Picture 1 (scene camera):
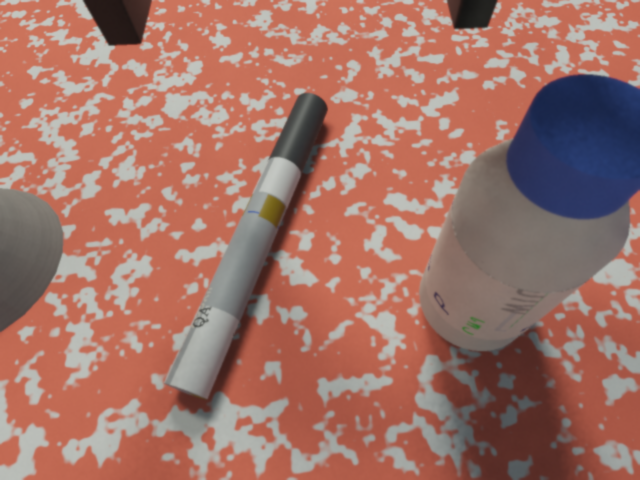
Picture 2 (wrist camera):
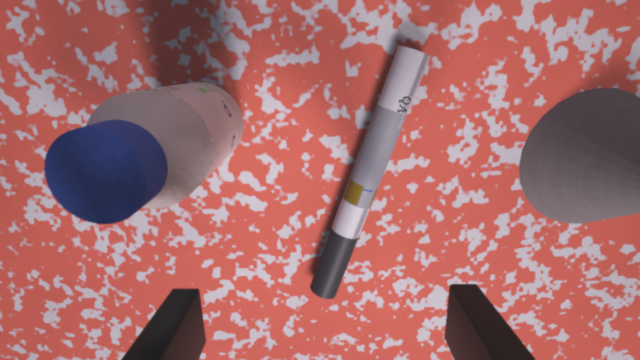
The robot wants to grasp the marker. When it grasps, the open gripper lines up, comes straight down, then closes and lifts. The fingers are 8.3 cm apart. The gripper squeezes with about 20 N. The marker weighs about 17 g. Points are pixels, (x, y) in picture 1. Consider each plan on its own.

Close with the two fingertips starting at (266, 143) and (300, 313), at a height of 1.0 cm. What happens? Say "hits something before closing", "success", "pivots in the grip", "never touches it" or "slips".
hits something before closing

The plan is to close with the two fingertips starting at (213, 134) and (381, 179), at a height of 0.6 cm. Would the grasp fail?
No.

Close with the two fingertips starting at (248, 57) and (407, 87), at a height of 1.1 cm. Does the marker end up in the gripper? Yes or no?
No
